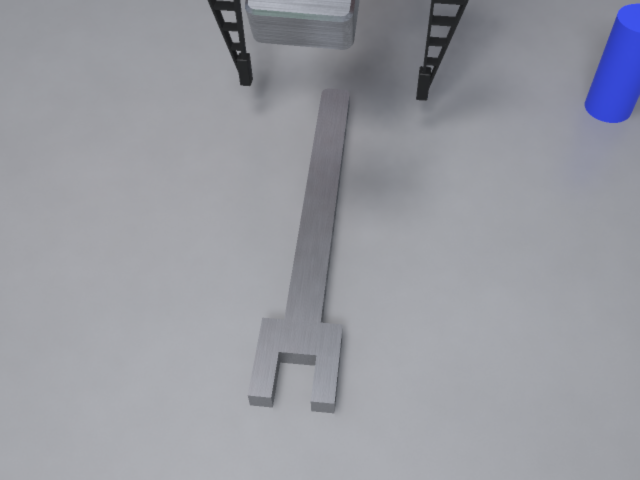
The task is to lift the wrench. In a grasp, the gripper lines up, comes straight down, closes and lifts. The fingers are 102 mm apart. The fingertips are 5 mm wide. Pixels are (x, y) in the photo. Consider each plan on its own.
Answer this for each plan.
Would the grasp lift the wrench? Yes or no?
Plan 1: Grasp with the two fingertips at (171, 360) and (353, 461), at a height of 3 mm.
No
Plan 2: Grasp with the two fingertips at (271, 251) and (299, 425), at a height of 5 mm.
Yes
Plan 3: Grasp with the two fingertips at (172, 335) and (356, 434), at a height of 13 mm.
No
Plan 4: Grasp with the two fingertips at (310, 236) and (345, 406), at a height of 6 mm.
No
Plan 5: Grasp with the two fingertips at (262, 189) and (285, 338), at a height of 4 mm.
No
